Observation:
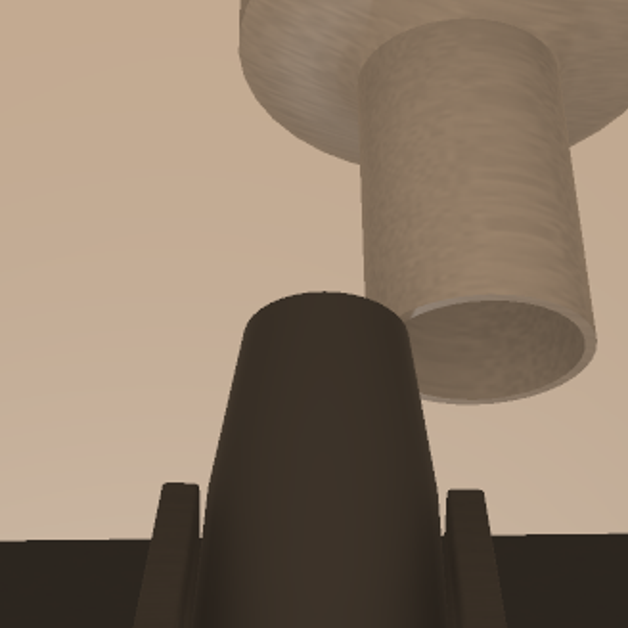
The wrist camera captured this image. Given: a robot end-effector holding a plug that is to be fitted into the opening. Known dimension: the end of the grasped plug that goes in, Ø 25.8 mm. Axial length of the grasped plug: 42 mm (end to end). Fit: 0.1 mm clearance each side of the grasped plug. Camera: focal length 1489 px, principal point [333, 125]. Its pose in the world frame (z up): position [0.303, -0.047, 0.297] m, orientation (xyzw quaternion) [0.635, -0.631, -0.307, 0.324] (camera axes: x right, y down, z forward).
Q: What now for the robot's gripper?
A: Swing the plug's rear end 5° further from the camera, pivoting on its leading end. Move the plug 19.1 mm to the right and 9.0 mm further from the camera. Then slide it straight in.
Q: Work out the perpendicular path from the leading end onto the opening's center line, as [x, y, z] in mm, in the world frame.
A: [-7.4, -19.7, 0.0]
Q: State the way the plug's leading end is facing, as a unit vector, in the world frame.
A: [-0.09, -0.03, -1.00]
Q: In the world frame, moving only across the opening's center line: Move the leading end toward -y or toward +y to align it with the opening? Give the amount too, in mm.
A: 19.7 mm -y
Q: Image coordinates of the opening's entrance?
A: [481, 352]
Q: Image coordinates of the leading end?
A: [326, 340]
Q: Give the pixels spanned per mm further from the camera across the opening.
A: 3.8
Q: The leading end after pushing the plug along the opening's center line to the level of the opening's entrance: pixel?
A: [325, 325]
